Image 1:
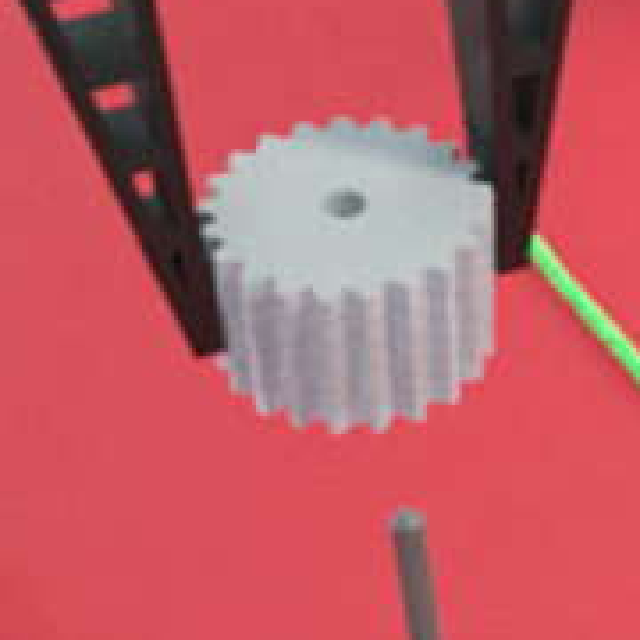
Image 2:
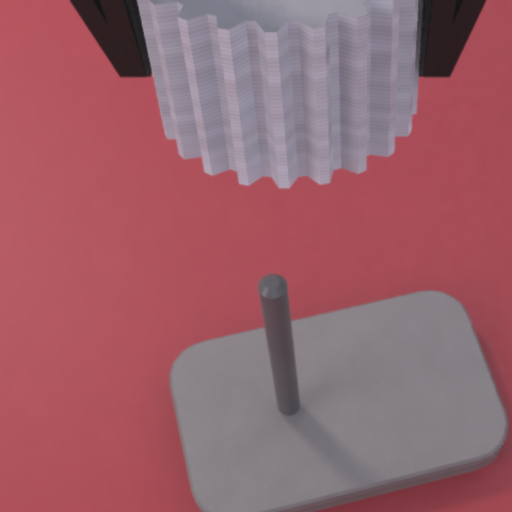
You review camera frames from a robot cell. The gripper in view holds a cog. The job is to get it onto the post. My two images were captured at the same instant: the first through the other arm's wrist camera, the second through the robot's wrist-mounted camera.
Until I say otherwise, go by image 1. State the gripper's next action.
Swing the cog's top 4° left and 12° farther from the camera, pivoting on its bottom. Shift the cog 3 mm right and 9 mm farther from the camera. Then guide it straight on.
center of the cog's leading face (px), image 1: (355, 338)
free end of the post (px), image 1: (405, 513)
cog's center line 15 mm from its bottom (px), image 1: (348, 254)
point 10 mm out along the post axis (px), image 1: (397, 460)
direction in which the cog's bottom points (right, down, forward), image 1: [0.03, 0.64, 0.77]
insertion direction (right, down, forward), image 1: [0.12, 0.77, 0.62]
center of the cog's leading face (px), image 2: (289, 106)
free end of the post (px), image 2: (272, 282)
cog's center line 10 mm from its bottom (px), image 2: (285, 46)
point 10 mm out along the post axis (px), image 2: (267, 251)
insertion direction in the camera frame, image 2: [0.00, 0.42, 0.91]
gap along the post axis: 37 mm
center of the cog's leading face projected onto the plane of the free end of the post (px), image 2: (300, 246)
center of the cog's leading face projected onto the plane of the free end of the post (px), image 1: (390, 549)
